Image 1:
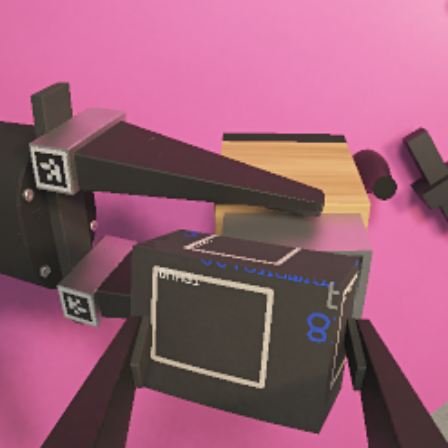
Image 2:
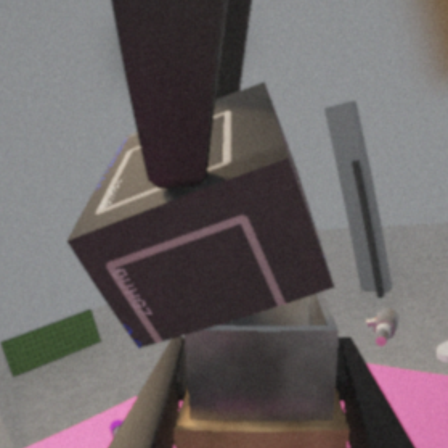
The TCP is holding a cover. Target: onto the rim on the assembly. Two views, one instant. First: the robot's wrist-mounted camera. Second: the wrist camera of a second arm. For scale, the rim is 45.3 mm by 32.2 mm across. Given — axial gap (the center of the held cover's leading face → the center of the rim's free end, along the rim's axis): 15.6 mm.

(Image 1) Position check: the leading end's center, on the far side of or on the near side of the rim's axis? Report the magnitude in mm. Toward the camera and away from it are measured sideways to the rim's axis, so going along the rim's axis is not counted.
near side, 8 mm
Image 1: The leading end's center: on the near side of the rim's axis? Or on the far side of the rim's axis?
near side
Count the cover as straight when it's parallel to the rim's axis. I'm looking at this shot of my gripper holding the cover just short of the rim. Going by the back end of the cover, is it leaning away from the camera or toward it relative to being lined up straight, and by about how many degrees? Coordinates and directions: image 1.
Toward the camera, 23°
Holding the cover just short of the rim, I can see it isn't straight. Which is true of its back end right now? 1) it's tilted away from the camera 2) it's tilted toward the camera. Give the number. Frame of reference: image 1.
2
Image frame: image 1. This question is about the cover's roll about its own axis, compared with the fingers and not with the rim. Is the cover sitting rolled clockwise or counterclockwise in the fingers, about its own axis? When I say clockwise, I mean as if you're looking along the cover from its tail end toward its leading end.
clockwise
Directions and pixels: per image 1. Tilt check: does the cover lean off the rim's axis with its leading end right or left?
right
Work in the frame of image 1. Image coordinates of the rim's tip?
(294, 293)
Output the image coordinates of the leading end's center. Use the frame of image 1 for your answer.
(260, 308)
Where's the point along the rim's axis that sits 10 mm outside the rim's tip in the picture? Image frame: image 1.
(296, 314)
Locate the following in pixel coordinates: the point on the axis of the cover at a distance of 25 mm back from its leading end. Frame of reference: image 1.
(224, 339)
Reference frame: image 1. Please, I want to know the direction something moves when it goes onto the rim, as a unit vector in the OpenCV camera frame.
[0.01, -0.43, 0.90]
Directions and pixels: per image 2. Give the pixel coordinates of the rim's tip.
(261, 297)
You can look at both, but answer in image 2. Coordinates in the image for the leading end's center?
(231, 245)
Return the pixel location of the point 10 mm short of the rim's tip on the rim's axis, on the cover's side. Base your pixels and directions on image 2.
(261, 259)
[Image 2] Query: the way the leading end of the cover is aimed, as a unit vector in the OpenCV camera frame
[0.34, 0.82, 0.46]
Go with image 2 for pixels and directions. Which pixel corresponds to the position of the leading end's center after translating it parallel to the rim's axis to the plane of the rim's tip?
(232, 311)
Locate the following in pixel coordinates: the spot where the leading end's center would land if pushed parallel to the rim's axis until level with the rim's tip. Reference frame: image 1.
(259, 275)
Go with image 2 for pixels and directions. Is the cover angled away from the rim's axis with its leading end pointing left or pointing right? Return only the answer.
right
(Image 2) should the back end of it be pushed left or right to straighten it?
right
